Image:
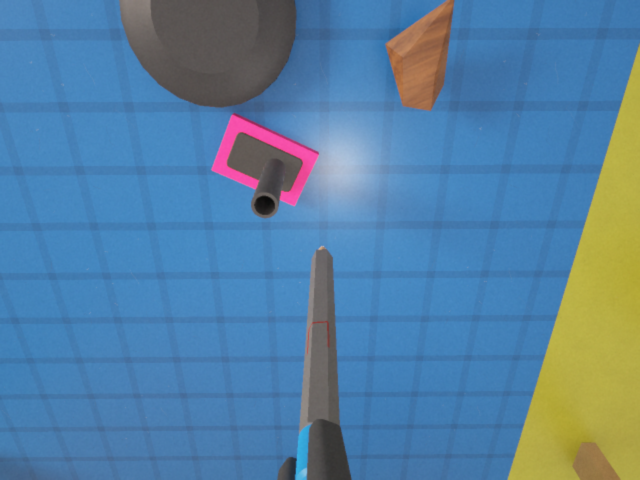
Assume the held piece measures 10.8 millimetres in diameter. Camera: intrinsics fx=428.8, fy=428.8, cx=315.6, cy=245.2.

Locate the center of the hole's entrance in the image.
[264, 205]
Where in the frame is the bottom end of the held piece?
[322, 246]
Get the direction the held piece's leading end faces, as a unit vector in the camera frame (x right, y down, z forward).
[0.02, -0.37, 0.93]
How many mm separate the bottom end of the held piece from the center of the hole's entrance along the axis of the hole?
16.7 mm
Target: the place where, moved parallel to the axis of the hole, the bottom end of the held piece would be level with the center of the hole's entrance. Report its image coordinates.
[321, 233]
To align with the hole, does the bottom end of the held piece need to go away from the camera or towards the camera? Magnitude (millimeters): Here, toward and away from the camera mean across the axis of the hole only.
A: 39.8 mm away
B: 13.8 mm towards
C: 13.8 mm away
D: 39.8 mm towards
B
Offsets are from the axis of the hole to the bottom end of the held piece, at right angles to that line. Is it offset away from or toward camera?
Away
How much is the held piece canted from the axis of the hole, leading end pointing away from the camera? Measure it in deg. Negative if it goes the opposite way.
+5
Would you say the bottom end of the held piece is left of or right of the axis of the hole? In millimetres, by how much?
Right, 34.0 mm
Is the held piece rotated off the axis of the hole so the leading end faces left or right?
Right
